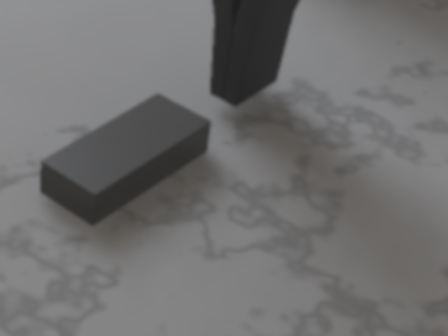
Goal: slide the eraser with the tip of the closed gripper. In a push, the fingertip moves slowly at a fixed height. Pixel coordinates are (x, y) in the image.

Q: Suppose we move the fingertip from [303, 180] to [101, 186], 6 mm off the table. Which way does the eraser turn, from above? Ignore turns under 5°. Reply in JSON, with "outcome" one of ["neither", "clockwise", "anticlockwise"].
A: {"outcome": "clockwise"}
